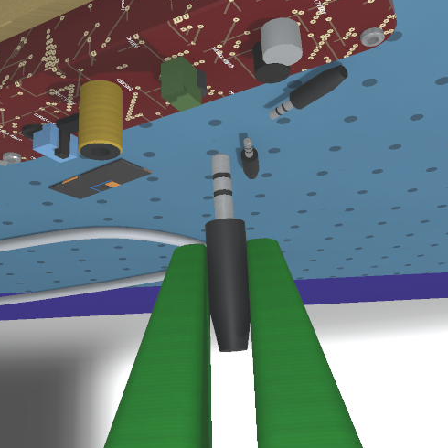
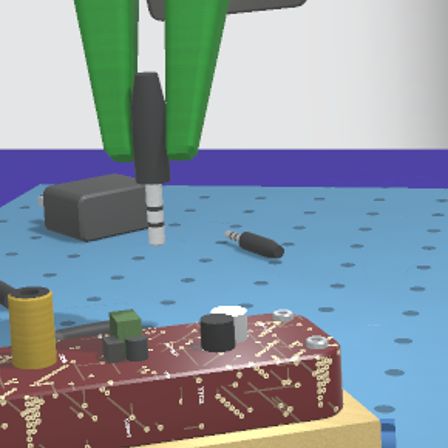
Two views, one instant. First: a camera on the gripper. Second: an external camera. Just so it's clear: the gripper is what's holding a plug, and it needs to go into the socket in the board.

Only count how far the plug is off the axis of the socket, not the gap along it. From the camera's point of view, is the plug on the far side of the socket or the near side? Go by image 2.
The far side
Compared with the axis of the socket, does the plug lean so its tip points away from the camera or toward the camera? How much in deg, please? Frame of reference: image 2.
Away, 2 degrees
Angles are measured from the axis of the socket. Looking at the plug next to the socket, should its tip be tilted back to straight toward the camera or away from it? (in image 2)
Its tip should be tilted back toward the camera.
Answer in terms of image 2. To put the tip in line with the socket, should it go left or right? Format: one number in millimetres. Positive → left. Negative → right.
28
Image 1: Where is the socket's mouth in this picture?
[100, 151]
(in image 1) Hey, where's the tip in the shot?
[220, 155]
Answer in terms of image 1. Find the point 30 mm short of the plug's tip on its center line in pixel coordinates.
[230, 310]
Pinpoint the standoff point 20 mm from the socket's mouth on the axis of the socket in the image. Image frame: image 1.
[98, 240]
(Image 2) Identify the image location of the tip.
[157, 244]
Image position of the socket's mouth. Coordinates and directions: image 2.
[29, 292]
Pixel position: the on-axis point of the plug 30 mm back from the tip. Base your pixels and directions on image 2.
[148, 106]
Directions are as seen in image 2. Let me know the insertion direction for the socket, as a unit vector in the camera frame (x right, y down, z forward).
[0.06, 0.99, 0.08]
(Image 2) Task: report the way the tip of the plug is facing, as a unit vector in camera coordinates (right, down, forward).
[0.07, 0.99, 0.11]
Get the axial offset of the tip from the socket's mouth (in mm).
8 mm
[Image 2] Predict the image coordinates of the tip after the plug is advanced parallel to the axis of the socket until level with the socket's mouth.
[159, 279]
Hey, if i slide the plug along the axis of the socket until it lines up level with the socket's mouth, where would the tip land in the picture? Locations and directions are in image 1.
[218, 120]
